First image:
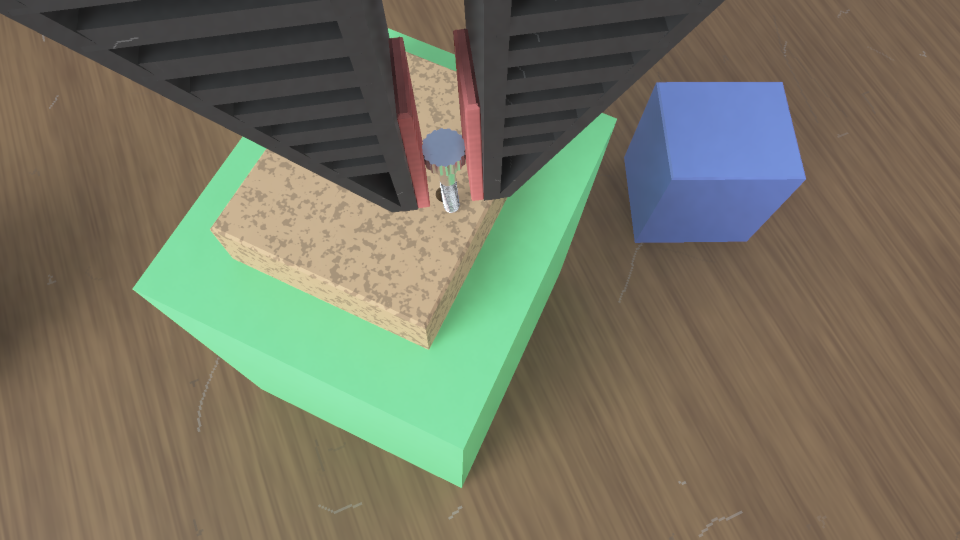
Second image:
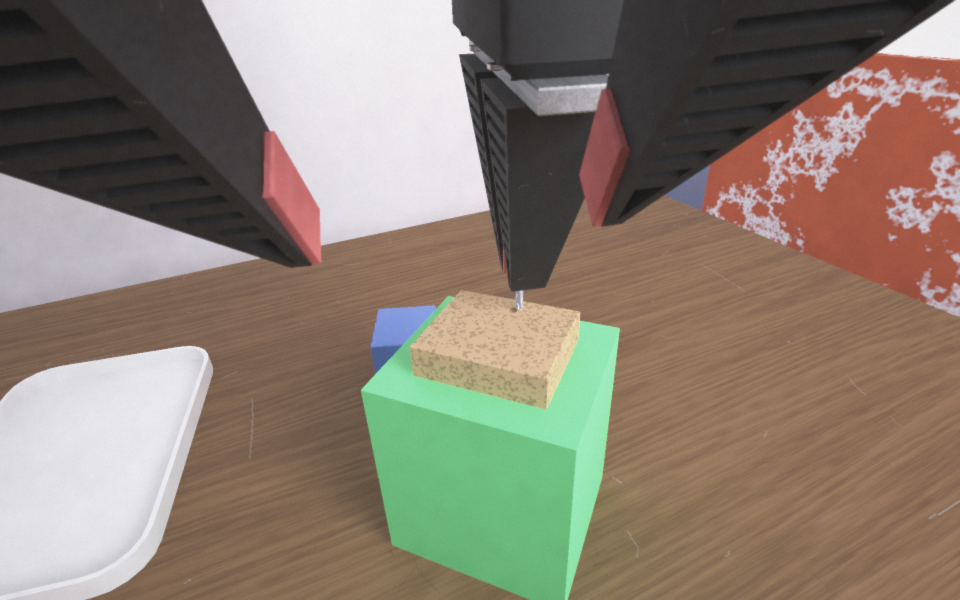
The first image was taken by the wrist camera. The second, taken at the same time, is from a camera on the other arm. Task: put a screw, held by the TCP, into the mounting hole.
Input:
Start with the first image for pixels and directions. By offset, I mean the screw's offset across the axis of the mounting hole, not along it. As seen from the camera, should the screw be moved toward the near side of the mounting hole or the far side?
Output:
far
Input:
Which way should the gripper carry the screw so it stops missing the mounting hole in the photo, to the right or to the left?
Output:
It should carry it to the left.
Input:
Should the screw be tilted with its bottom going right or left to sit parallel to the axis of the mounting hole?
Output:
left
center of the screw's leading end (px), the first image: x=451, y=206
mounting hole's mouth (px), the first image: x=445, y=194
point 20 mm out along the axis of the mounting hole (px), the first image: x=442, y=133
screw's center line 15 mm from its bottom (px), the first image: x=445, y=164
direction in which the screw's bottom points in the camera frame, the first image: [0.02, 0.37, 0.93]
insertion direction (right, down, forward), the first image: [-0.03, 0.38, 0.93]
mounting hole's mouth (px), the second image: x=512, y=310
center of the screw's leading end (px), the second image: x=519, y=307
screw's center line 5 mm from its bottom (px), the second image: x=519, y=297
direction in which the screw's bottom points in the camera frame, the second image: [0.03, 0.83, 0.56]
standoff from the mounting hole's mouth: 0.2 mm
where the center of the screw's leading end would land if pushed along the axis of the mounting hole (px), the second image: x=519, y=308
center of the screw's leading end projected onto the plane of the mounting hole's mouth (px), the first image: x=451, y=206
